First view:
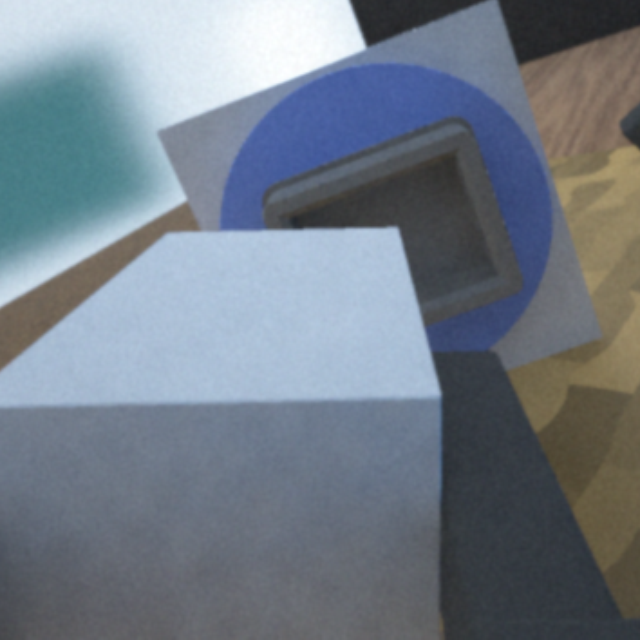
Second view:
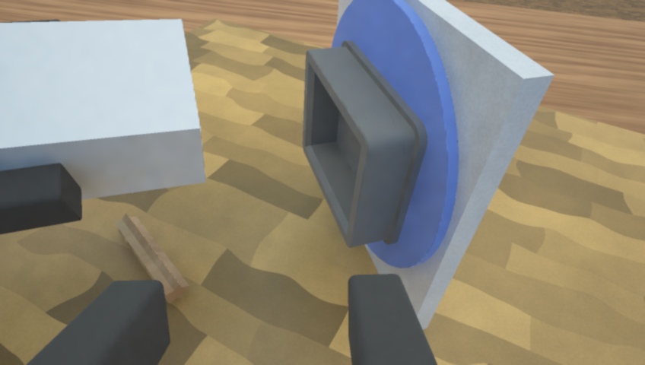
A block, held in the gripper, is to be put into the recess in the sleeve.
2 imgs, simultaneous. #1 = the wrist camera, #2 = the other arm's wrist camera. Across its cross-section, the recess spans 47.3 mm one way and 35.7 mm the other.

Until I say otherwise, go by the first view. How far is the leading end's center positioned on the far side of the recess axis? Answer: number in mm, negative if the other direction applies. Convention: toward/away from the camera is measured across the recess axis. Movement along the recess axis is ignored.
-0.1

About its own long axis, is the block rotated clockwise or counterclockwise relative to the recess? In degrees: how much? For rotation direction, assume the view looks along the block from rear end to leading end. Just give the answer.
clockwise, 20°

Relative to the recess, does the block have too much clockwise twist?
Yes.

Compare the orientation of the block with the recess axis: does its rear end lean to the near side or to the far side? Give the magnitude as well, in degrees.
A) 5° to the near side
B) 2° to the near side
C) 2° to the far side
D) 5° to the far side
B

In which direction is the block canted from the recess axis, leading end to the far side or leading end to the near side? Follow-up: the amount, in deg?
far side, 2°

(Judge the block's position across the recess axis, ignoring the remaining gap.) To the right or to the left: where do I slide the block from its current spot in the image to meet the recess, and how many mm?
To the right, 24.7 mm

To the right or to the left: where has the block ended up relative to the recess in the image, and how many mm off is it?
To the left, 24.7 mm

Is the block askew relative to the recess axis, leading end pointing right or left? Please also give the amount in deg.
right, 1°
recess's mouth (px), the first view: [395, 249]
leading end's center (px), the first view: [286, 311]
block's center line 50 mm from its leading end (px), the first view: [243, 454]
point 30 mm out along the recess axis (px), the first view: [403, 291]
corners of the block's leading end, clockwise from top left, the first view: [168, 232], [397, 227], [399, 385], [181, 390]
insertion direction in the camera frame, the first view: [-0.01, -0.24, 0.97]
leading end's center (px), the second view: [194, 103]
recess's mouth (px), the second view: [327, 146]
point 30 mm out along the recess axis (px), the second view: [242, 159]
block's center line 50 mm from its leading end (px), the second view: [28, 117]
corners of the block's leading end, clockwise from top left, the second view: [181, 19], [200, 128], [206, 182], [190, 86]
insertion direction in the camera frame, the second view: [0.95, -0.17, 0.27]
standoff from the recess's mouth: 42.3 mm
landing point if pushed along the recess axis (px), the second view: [309, 90]
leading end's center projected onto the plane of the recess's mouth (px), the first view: [302, 247]
